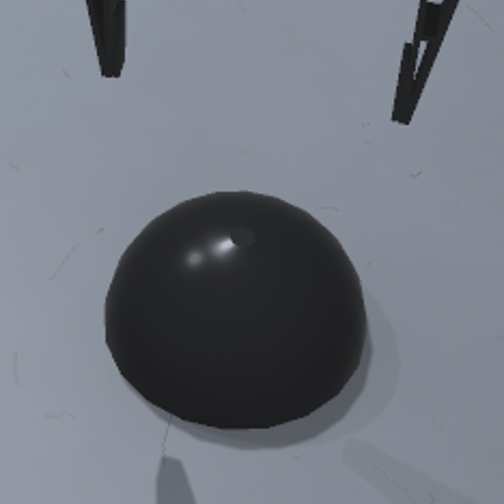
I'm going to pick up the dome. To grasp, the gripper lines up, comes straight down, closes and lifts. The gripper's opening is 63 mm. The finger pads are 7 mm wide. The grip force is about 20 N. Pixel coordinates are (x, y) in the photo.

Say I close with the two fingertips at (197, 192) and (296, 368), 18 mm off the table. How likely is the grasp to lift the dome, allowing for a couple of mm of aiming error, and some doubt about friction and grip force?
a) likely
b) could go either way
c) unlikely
b
